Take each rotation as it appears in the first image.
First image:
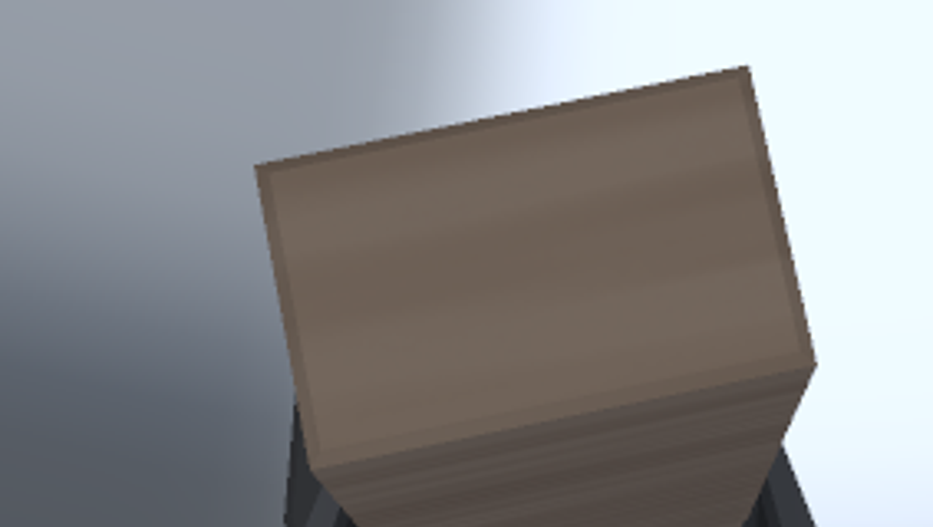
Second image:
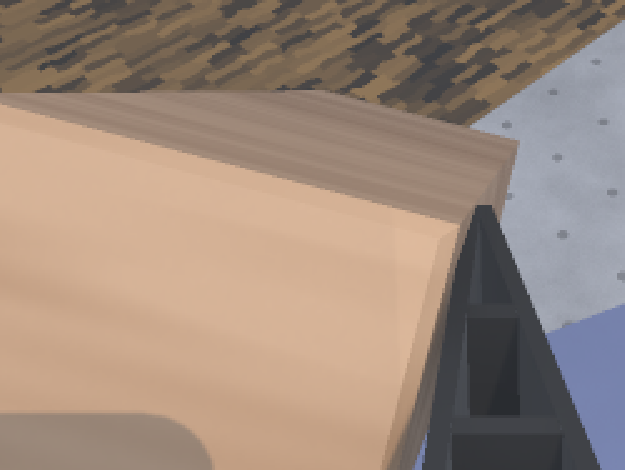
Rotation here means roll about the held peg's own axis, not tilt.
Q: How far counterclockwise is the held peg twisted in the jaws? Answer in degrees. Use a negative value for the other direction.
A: 13.8
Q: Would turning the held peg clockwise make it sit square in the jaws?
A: Yes
